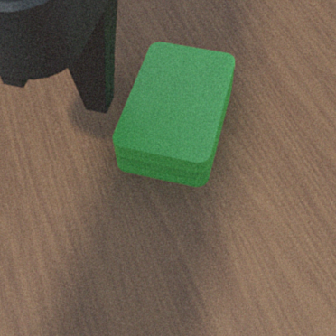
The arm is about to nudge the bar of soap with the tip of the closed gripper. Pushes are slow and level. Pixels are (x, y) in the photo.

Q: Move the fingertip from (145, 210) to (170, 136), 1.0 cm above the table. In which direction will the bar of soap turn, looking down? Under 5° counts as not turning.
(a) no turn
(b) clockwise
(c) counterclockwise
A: a

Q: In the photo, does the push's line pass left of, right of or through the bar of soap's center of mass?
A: Through it

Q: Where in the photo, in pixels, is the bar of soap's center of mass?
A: (177, 110)

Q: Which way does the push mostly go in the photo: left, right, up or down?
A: up
